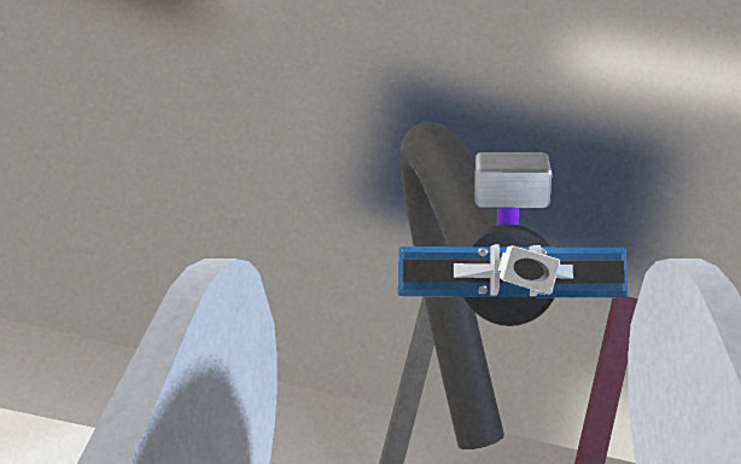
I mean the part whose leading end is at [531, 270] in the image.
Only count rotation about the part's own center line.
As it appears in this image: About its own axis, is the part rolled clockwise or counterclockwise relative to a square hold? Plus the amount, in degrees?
clockwise, 16 degrees
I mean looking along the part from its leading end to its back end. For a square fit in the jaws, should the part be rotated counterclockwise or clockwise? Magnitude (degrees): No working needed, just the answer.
counterclockwise, 16 degrees
